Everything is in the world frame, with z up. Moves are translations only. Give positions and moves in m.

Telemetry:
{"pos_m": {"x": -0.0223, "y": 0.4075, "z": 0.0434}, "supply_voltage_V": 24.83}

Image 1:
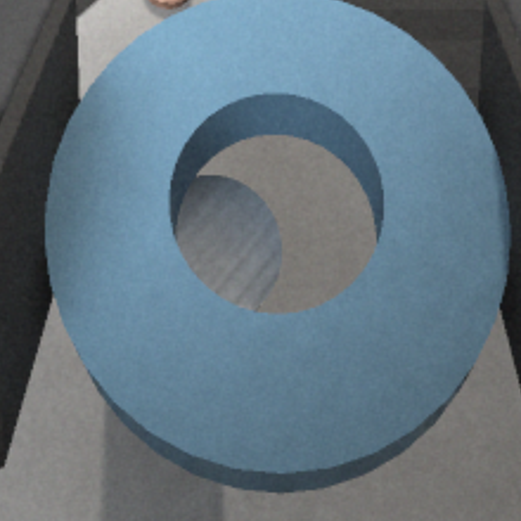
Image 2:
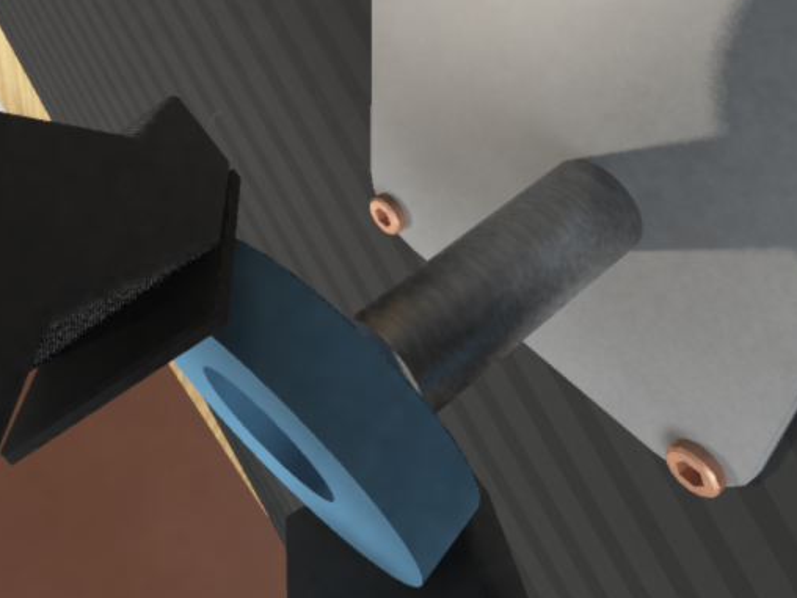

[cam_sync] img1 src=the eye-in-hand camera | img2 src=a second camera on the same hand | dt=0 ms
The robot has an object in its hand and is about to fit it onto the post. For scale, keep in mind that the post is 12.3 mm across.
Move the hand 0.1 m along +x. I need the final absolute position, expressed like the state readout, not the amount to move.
{"x": 0.0777, "y": 0.4075, "z": 0.0434}
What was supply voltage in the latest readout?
24.83 V
